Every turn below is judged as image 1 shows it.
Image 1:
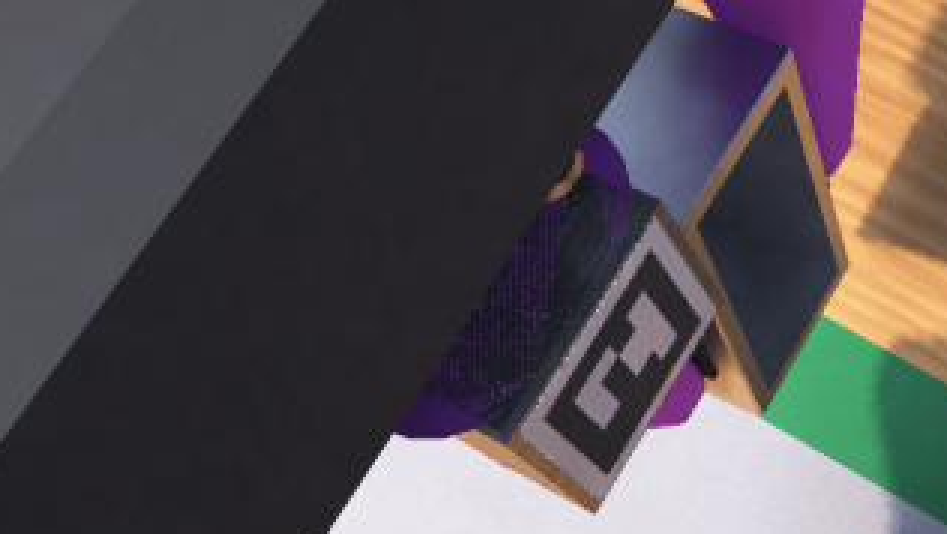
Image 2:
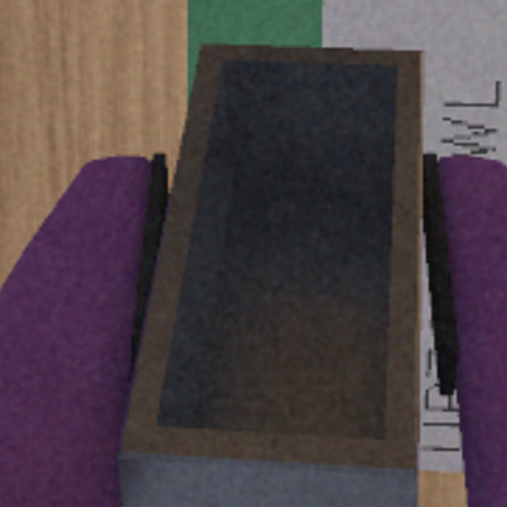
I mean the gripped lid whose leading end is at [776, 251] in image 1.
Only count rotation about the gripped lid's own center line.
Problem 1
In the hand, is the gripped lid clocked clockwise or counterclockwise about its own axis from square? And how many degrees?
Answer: 5° clockwise
